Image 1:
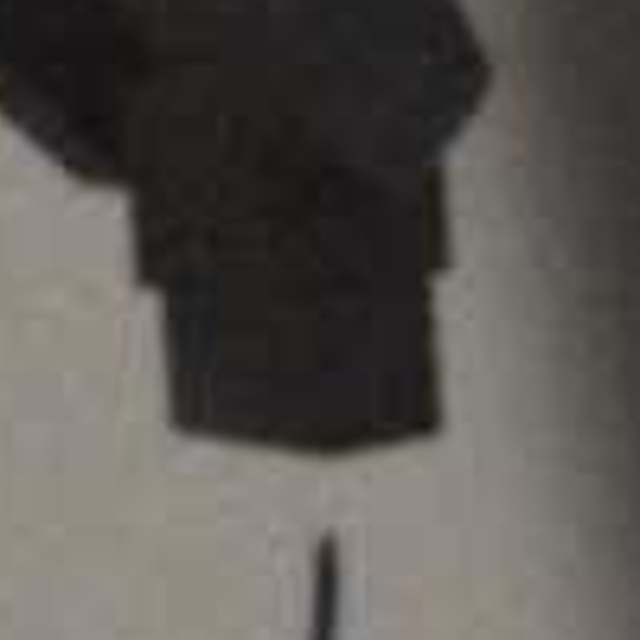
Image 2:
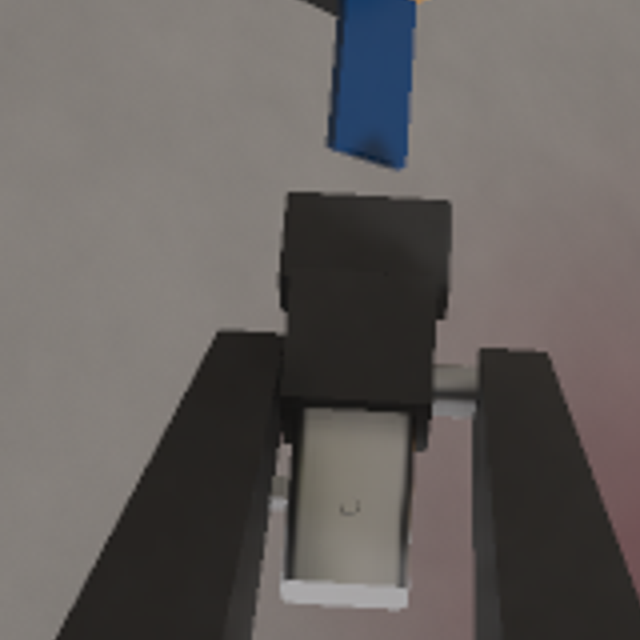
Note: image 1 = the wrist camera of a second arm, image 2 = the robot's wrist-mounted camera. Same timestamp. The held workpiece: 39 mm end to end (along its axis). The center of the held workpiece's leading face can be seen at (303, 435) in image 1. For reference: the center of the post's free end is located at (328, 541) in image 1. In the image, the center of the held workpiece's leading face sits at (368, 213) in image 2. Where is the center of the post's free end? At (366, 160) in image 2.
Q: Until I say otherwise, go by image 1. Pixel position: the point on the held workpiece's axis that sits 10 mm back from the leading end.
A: (291, 275)
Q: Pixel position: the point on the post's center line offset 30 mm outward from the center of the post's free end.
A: (348, 58)
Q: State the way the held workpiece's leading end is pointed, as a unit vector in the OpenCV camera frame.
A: [0.07, 1.00, 0.04]
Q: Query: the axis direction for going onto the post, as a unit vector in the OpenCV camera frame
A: [-0.04, 1.00, -0.04]
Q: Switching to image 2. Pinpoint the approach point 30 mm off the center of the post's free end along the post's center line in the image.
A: (345, 443)
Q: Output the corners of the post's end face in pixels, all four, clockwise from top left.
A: (325, 150), (334, 146), (406, 169), (397, 173)
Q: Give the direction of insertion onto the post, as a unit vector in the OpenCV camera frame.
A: [0.06, -0.88, 0.47]
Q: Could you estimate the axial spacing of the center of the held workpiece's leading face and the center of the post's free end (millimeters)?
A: 7
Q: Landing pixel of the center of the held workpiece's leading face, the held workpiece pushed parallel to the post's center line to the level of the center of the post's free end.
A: (373, 155)
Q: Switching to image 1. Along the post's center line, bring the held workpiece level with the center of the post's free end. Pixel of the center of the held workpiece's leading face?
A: (299, 540)
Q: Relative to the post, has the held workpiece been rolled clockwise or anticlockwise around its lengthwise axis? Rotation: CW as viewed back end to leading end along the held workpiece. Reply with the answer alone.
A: Anticlockwise
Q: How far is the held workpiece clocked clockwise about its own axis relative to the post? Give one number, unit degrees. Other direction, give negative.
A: -37
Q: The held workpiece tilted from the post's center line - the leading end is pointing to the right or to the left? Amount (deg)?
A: 7° right
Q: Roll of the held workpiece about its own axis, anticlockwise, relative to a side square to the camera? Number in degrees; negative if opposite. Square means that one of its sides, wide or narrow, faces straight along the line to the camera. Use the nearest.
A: 36
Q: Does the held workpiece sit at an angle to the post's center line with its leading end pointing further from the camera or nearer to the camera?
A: Further
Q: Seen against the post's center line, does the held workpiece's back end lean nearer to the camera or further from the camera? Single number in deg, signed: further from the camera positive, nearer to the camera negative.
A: -4
